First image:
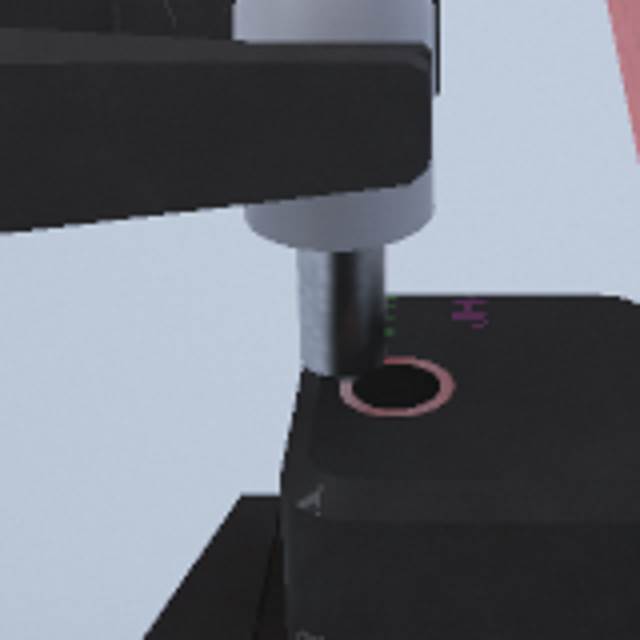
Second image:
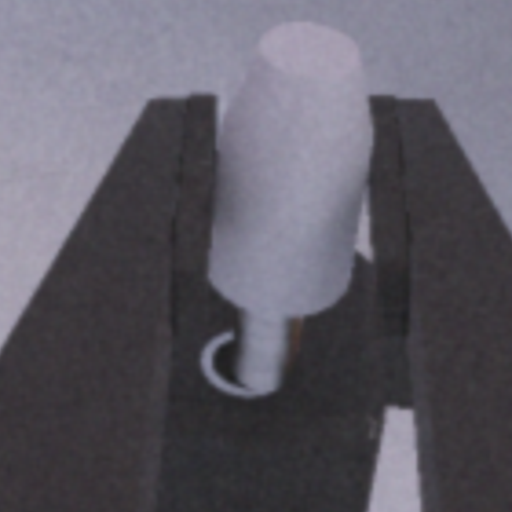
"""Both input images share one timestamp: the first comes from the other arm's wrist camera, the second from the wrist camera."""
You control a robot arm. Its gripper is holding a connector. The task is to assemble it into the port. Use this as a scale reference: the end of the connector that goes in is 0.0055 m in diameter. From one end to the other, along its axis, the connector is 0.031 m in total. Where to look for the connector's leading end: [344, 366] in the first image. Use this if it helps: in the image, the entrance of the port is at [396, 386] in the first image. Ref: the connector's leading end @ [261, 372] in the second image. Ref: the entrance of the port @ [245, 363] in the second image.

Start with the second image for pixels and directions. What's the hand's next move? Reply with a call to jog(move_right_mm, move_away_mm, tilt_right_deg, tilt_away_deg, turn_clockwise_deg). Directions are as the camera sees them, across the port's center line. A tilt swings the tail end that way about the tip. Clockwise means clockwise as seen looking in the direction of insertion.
jog(-1.4, 3.1, 0, 0, 0)
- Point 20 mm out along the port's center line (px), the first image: [391, 99]
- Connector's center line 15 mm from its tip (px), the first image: [337, 149]
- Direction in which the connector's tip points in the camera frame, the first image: [0.00, 0.93, 0.36]
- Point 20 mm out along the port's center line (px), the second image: [274, 167]
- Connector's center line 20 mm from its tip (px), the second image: [291, 171]
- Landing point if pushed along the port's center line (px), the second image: [258, 393]
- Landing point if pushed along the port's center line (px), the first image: [345, 396]
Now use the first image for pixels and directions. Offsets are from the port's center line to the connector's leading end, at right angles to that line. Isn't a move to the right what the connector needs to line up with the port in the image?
Yes
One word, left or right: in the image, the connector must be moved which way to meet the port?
right
